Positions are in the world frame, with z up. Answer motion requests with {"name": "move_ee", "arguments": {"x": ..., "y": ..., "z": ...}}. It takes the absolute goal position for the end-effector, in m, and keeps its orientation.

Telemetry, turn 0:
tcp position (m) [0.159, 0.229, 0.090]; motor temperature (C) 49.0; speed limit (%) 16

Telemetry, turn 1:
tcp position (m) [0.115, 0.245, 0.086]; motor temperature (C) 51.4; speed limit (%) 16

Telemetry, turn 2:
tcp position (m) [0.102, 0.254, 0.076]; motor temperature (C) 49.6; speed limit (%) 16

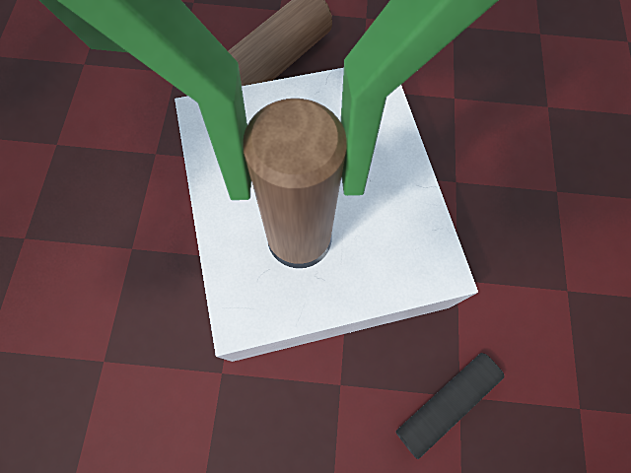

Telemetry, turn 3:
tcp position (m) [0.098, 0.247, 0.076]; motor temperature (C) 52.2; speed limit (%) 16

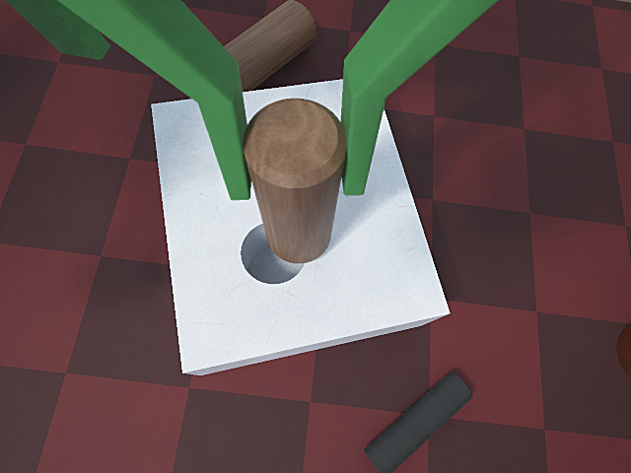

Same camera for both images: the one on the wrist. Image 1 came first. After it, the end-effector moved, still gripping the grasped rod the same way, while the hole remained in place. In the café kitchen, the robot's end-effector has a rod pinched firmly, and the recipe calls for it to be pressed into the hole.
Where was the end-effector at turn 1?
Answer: [0.115, 0.245, 0.086]

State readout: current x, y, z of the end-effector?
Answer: [0.098, 0.247, 0.076]
